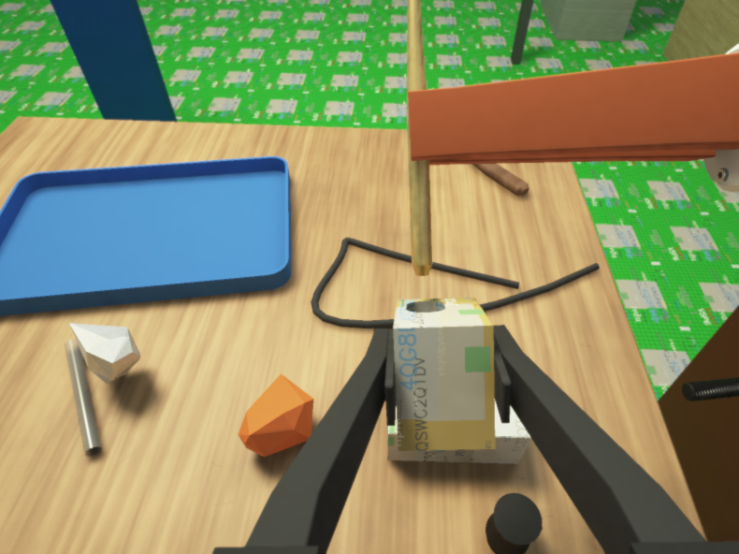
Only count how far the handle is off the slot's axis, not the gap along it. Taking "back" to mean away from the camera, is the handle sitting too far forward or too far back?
too far back

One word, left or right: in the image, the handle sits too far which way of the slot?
left

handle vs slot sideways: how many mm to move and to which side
0.8 mm, right

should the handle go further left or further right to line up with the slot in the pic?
further right
